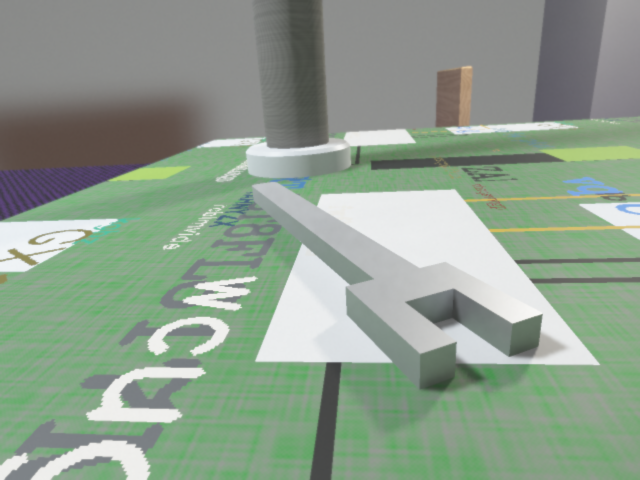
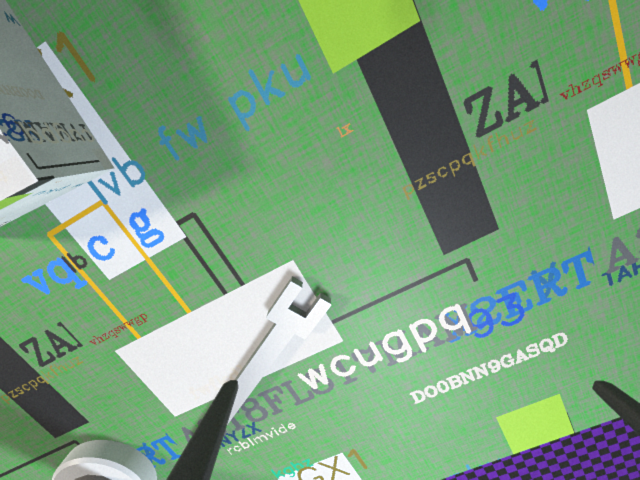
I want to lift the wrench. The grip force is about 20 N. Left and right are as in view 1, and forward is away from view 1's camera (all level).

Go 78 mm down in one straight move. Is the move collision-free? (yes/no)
yes
